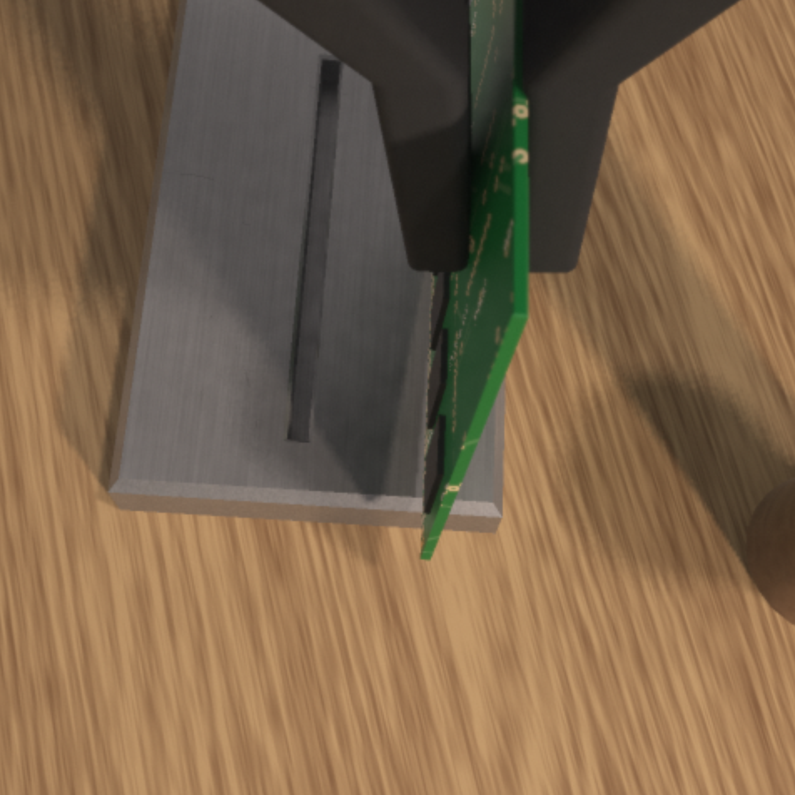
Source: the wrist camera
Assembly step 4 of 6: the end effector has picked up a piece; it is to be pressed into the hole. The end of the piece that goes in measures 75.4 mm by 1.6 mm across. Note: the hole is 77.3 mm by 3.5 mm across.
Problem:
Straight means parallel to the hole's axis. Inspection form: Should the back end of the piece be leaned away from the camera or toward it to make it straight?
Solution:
The back end should be leaned 4° toward the camera.

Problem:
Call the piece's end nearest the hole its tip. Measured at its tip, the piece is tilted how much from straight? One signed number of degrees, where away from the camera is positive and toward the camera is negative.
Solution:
-4°

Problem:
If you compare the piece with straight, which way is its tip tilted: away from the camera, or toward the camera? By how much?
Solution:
Toward the camera, 4 degrees

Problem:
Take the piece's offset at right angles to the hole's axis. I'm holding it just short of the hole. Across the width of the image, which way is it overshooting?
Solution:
To the right.

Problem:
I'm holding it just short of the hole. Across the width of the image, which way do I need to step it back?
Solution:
To the left.

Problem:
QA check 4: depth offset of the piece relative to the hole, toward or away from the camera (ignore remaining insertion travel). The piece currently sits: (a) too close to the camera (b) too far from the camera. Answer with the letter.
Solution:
a

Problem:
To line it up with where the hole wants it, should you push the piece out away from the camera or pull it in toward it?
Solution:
Push out

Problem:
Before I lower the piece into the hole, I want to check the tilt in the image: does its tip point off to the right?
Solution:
No

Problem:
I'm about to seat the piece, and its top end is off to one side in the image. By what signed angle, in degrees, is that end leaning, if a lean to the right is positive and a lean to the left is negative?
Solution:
4°
